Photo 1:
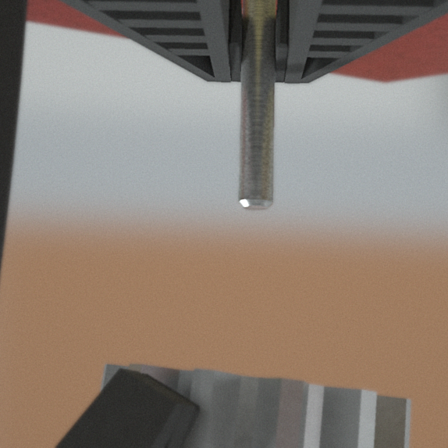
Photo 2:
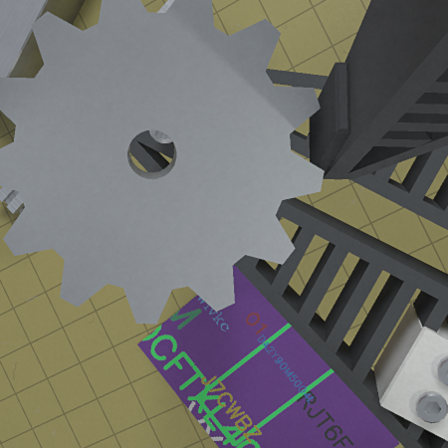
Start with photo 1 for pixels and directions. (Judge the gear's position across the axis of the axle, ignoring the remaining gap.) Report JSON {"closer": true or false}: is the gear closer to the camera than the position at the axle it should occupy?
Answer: {"closer": true}
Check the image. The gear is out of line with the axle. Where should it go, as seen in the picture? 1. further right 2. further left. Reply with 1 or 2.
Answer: 2
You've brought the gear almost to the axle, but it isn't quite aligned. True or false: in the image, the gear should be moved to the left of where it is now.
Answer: True
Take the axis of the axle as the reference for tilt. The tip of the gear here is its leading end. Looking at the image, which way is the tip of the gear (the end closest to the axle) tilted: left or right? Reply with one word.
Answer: right
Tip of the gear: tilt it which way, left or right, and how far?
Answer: 5° to the left
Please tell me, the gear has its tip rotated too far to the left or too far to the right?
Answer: Too far to the right.
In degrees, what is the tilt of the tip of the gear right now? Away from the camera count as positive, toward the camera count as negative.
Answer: +4°
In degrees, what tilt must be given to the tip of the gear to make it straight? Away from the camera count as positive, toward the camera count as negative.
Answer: -4°
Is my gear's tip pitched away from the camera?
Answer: Yes.
